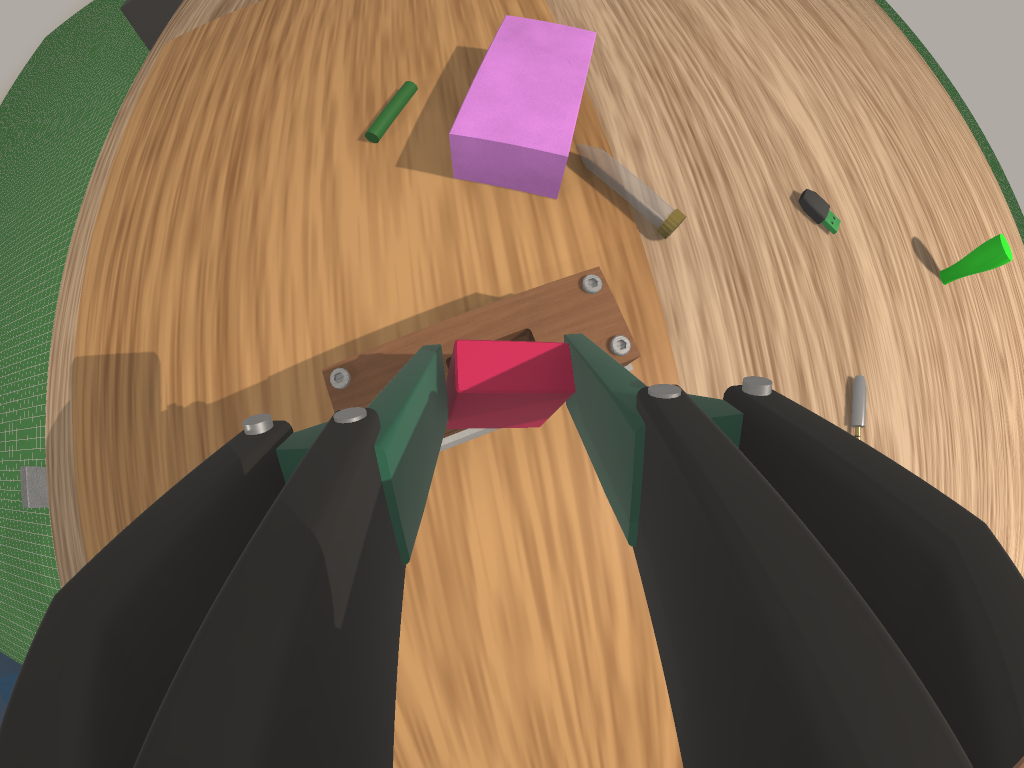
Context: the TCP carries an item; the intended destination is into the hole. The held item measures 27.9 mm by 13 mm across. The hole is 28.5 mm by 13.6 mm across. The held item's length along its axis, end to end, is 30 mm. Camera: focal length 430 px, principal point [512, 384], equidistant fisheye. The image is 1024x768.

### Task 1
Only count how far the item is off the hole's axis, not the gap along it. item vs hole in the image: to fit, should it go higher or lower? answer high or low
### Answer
high
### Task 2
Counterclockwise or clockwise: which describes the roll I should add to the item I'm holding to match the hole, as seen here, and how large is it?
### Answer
Counterclockwise, 19°.
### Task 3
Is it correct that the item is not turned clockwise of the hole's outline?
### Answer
No
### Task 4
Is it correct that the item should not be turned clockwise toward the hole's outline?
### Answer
Yes
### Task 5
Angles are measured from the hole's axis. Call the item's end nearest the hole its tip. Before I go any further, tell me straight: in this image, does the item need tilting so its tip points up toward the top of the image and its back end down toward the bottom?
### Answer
Yes
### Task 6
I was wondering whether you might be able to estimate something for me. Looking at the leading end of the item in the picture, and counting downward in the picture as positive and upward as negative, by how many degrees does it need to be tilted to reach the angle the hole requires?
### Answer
-12°
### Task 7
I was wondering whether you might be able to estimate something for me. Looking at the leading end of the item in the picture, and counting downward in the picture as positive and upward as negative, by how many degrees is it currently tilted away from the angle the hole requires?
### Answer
+12°
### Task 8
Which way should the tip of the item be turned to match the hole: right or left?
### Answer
Right
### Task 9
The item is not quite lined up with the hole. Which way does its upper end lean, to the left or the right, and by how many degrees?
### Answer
To the right, 10°
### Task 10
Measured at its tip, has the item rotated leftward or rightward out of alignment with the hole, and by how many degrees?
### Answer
Leftward, 10°
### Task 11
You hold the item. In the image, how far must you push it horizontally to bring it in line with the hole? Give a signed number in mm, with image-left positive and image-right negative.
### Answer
-0.6 mm
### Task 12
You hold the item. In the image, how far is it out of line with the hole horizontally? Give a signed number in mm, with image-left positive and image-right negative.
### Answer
+0.6 mm
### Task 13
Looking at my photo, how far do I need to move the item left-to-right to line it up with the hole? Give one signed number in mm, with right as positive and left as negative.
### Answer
+0.6 mm
